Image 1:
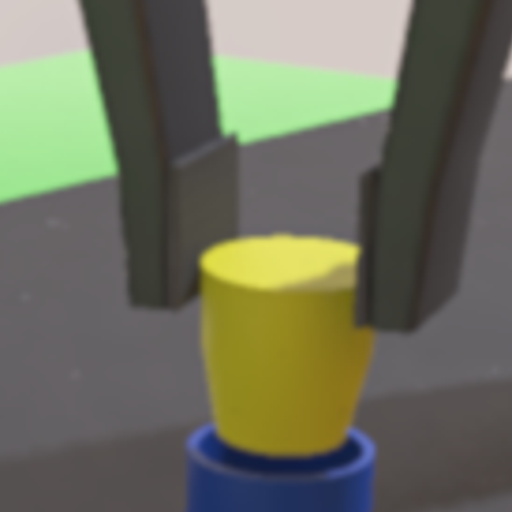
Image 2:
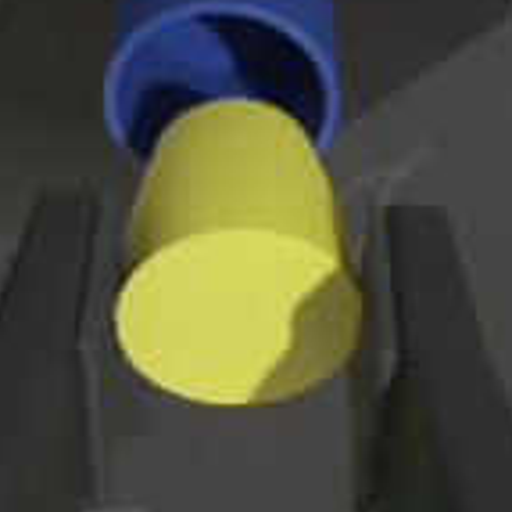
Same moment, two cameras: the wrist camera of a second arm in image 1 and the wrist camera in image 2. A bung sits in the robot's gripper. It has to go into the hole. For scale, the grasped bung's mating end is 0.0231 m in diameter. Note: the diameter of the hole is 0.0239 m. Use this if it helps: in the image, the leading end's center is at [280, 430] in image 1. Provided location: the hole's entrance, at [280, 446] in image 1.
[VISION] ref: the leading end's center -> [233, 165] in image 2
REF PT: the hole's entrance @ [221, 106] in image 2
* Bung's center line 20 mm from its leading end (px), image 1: [290, 296]
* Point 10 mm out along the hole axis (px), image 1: [282, 382]
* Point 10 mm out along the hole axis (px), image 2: [219, 161]
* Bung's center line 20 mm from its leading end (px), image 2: [238, 289]
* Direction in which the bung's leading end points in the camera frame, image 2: [-0.05, -0.73, 0.69]
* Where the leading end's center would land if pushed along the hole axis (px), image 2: [234, 142]
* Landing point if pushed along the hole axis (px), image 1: [279, 459]
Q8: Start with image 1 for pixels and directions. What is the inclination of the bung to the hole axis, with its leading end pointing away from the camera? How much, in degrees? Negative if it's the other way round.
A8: 1
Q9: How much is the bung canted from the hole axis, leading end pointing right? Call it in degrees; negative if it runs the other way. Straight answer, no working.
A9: -2
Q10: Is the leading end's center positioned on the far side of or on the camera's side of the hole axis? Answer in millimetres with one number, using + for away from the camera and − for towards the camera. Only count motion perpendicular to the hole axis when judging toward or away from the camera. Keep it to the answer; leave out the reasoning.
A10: -5
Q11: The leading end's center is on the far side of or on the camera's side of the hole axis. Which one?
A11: Camera's side
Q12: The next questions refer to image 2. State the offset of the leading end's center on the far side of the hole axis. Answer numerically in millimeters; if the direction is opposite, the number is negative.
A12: 5
